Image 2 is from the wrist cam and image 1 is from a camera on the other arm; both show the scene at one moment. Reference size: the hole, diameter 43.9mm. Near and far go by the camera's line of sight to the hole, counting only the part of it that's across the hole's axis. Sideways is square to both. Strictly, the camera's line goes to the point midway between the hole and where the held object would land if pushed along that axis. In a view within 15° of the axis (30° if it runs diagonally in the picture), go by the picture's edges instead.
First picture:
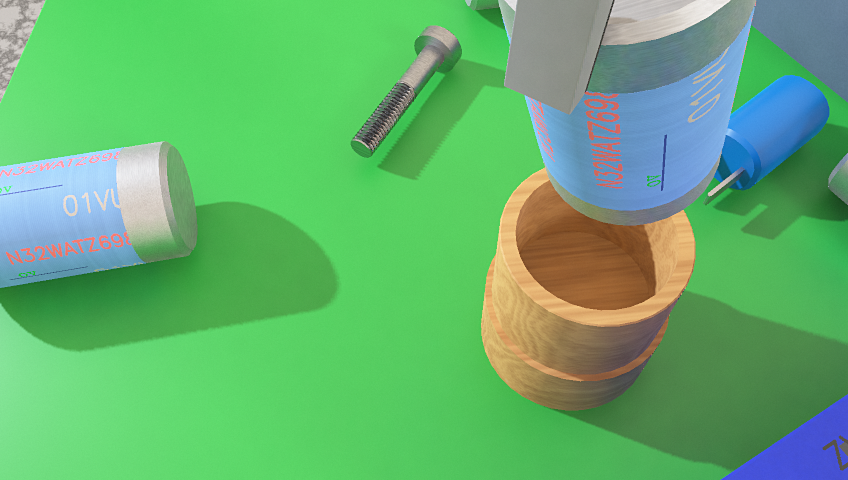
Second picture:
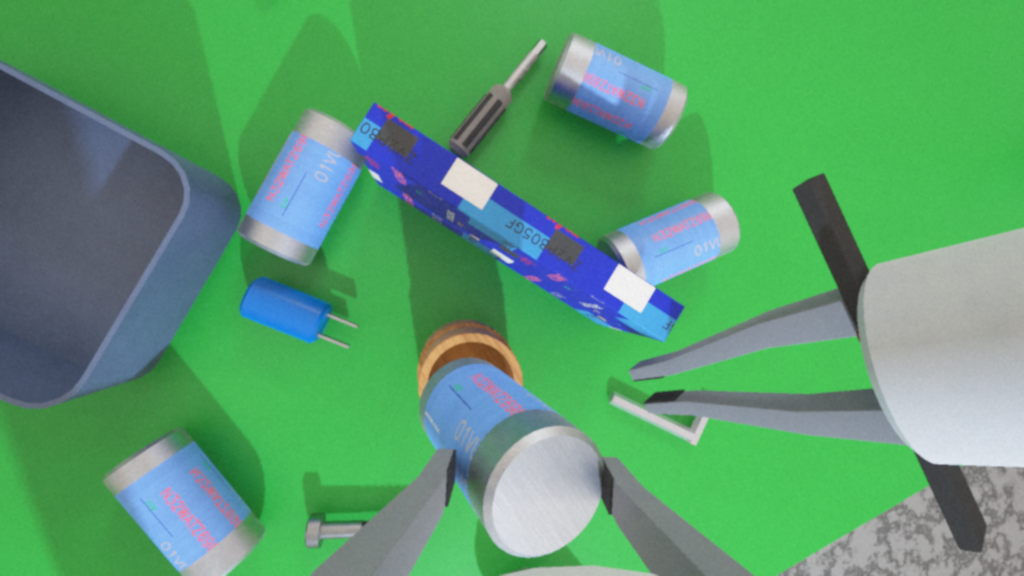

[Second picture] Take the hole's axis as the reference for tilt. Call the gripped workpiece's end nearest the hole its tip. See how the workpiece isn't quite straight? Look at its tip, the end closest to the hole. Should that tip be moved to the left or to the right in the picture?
Right

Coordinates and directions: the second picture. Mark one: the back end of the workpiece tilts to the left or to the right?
right

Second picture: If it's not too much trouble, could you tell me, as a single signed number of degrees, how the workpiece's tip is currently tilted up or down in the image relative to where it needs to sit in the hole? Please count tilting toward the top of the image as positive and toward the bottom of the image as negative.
+7°

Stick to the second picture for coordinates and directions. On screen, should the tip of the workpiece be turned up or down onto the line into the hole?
down
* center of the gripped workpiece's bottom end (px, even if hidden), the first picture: [629, 148]
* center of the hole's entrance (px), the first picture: [596, 236]
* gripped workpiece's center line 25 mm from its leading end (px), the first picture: [628, 95]
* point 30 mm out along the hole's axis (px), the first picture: [619, 171]
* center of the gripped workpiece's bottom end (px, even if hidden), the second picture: [463, 401]
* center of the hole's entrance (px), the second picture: [471, 385]
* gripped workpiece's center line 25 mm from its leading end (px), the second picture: [484, 424]
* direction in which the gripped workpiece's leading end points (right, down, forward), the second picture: [-0.41, -0.14, 0.90]
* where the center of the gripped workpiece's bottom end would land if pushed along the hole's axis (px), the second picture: [460, 385]
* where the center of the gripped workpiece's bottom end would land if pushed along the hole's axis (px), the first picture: [603, 221]

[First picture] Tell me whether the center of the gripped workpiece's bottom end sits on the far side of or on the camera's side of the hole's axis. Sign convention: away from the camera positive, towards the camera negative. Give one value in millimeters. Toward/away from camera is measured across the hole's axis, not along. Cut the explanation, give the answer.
5.5

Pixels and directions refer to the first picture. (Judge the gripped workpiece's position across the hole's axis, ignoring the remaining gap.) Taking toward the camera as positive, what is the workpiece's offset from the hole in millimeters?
-5.5 mm
